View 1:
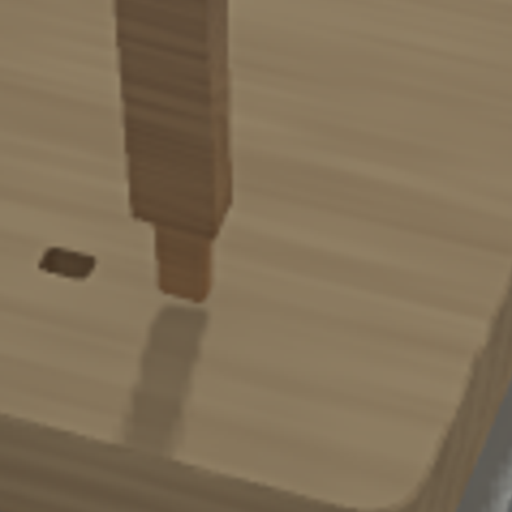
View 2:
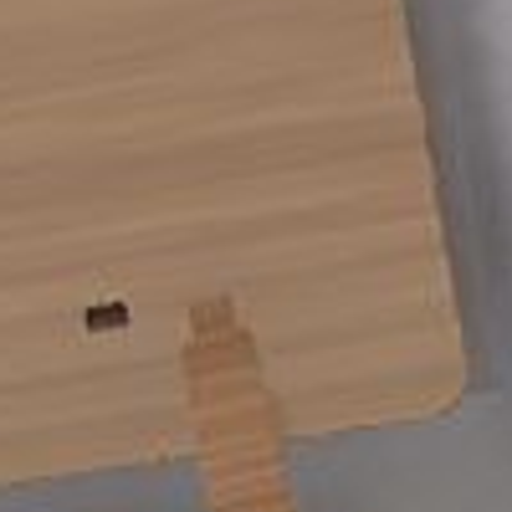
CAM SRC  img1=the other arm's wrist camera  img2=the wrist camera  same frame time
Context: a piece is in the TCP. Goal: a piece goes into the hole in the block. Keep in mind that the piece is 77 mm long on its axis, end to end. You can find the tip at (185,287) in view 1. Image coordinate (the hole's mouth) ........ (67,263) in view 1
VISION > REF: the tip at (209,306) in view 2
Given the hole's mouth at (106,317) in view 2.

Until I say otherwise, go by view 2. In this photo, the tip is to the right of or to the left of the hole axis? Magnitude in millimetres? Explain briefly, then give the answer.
Tip at (209,306), hole at (106,317)
Gap along the axis ≈ 1.0 mm
Pushed straight in, it lands at (210,302)
Its miss has a component of 100.2 px to the right
Scale that way ≈ 11.13 px/mm
Offset = 100.2 / 11.13 = 9.0 mm
=> 9.0 mm right
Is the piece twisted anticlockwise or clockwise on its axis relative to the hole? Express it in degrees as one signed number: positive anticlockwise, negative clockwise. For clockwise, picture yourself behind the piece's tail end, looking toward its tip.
2
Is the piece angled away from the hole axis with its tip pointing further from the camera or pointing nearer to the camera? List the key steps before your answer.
Tip at (209,306)
30 mm back along its center line: (243,471)
If it were straight, that would be at (199,444)
The difference has a component of 22.1 px further from the camera
At about 12.31 px/mm, that's 22.1 / 12.31 = 1.8 mm
Its tail end leans asin(1.8 / 30) = 3° that way, so its tip points nearer to the camera
=> nearer
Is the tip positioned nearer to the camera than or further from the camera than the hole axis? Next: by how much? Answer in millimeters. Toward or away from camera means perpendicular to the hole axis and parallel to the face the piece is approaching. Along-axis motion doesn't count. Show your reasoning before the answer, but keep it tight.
View 2: tip at (209,306), hole at (106,317)
View 1: tip at (185,287), hole at (67,263)
Let g be the gap along the axis, d the offset away from view 2's camera, and s the offset to the right in view 2
s ≈ 9.0 mm
In view 2 it looks -2.8 mm out along the axis: 0.36 g + 0.93 d - 0.06 s = -2.8
In view 1 it looks -3.1 mm out along the axis: 0.67 g - 0.48 d - 0.57 s = -3.1
Solving: g = 1.0 mm, d = -2.8 mm
=> 2.8 mm nearer
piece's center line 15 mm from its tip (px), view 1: (179,162)
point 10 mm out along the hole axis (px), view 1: (50,169)
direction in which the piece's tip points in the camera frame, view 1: [-0.02, 0.50, 0.87]
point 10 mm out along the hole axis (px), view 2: (98,358)
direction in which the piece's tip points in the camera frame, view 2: [-0.03, -0.29, 0.96]
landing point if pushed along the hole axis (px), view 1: (186,296)
